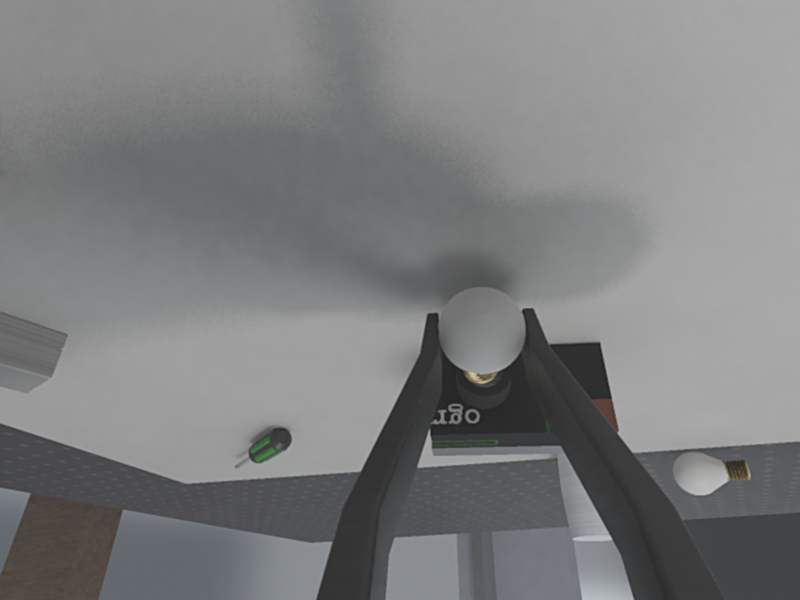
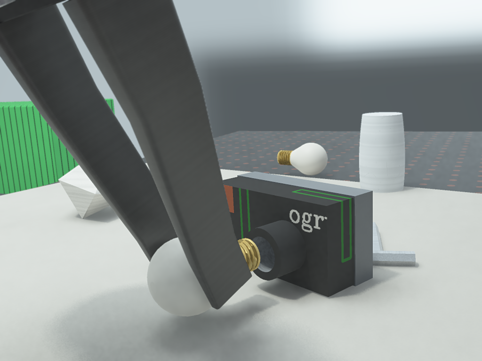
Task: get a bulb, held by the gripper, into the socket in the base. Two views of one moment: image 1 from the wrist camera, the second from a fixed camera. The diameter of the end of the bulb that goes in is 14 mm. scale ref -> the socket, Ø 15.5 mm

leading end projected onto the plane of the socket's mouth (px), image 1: [479, 376]

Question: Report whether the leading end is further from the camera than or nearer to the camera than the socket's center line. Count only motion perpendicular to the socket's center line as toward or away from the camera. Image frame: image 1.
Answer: nearer

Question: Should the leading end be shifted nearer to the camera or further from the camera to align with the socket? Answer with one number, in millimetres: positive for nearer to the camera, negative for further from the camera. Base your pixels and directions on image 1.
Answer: -3.1

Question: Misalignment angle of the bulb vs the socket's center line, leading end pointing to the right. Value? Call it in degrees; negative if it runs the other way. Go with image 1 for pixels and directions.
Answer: 0
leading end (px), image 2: [249, 253]
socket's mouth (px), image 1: [483, 369]
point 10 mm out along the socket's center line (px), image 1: [484, 359]
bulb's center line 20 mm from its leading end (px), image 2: [211, 267]
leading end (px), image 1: [480, 367]
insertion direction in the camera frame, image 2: [0.76, -0.17, 0.63]
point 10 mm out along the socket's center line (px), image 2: [244, 260]
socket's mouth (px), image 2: [262, 254]
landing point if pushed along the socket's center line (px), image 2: [264, 248]
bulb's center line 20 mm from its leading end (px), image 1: [480, 345]

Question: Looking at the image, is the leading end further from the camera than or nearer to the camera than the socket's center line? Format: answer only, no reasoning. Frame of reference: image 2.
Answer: nearer

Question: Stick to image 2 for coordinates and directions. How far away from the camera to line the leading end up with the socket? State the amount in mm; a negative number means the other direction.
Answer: 2.8
